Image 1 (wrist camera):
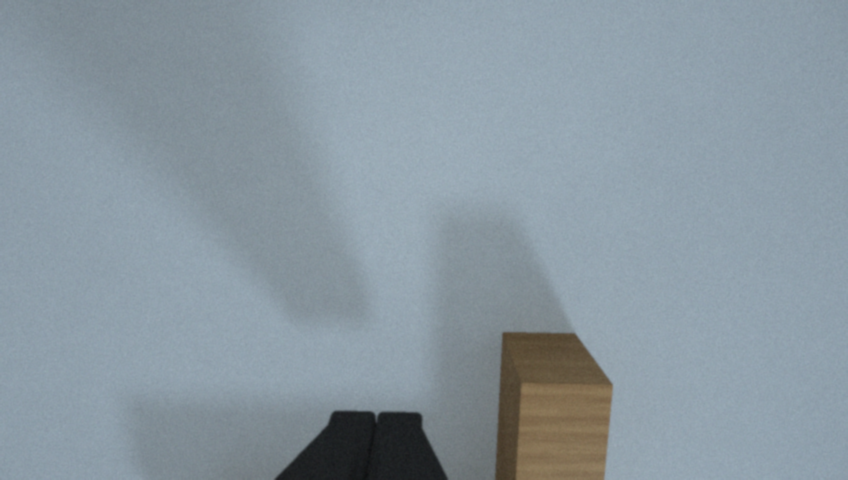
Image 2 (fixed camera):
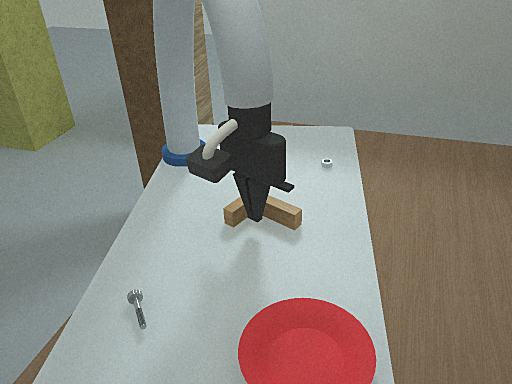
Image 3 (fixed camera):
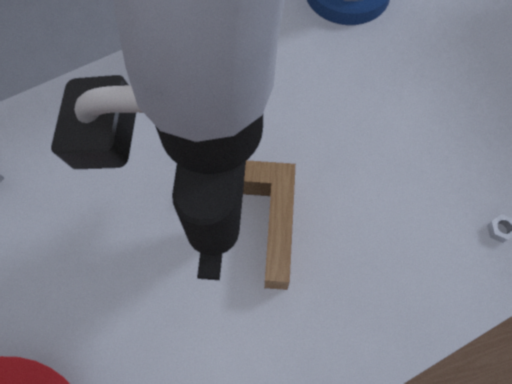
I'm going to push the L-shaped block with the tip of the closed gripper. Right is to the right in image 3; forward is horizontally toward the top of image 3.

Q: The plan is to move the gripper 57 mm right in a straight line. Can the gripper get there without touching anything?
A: No
